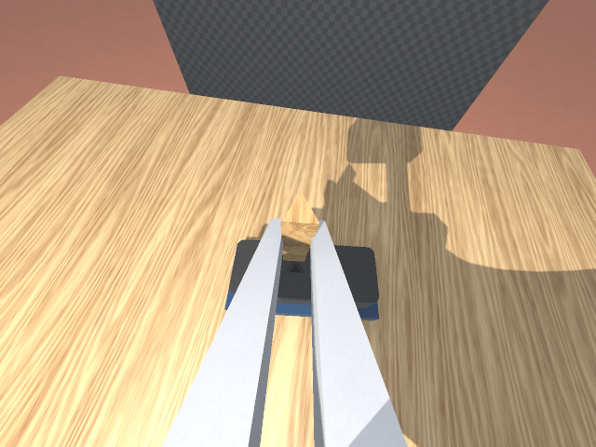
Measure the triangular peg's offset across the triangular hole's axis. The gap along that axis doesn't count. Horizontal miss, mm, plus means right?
-1 mm
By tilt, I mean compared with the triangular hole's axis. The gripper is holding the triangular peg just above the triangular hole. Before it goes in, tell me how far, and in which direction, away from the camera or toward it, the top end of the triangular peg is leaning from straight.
9 degrees, toward the camera
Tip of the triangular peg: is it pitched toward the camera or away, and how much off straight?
Away, 9°
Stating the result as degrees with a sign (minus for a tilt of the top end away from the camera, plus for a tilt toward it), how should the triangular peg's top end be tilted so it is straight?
-9°
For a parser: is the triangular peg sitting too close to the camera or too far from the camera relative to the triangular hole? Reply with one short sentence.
It is too close to the camera.
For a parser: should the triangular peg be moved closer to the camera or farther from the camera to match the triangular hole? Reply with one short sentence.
It should be moved farther from the camera.
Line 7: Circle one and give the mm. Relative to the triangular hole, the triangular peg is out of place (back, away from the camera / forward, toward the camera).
Forward, toward the camera, 2 mm
